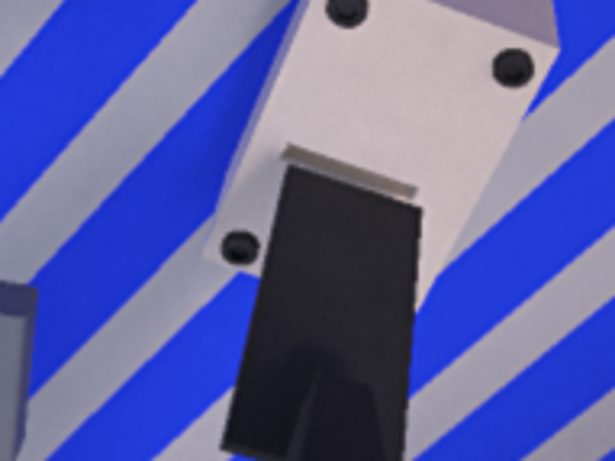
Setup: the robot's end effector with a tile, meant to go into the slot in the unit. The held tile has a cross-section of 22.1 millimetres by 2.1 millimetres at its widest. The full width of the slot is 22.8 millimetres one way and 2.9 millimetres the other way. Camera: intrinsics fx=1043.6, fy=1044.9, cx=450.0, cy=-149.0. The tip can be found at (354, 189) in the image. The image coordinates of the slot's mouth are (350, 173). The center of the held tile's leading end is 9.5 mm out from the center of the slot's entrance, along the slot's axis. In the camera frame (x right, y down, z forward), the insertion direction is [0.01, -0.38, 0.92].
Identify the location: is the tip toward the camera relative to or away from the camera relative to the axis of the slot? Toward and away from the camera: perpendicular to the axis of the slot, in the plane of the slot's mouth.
toward
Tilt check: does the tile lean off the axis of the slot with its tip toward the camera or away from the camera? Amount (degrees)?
toward, 6°
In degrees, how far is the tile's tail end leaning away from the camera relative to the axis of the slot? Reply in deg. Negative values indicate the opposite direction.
6
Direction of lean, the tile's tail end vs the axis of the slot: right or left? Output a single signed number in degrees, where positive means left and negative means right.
0
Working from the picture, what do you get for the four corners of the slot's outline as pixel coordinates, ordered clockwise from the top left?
(288, 144), (418, 189), (411, 202), (282, 157)
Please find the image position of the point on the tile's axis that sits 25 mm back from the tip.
(332, 331)
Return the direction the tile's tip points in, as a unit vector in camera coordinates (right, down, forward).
[0.04, -0.47, 0.88]
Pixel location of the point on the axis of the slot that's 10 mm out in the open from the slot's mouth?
(344, 216)
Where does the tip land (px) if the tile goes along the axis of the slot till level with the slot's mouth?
(360, 149)
